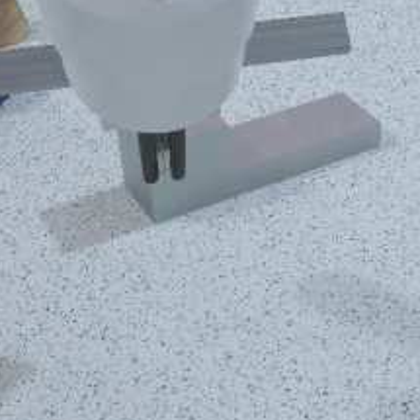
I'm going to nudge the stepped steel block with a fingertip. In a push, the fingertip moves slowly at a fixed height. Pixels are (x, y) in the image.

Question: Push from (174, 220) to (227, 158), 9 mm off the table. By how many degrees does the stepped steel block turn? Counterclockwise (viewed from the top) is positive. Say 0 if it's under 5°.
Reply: -18
